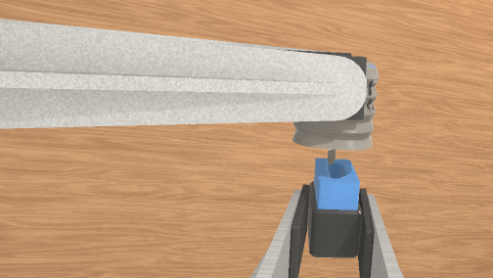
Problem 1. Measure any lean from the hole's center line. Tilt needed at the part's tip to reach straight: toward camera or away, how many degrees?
Toward, 3°

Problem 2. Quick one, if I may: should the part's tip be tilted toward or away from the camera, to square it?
Toward

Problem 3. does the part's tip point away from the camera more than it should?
yes

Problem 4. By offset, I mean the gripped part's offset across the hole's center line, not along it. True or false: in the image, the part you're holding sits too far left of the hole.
True
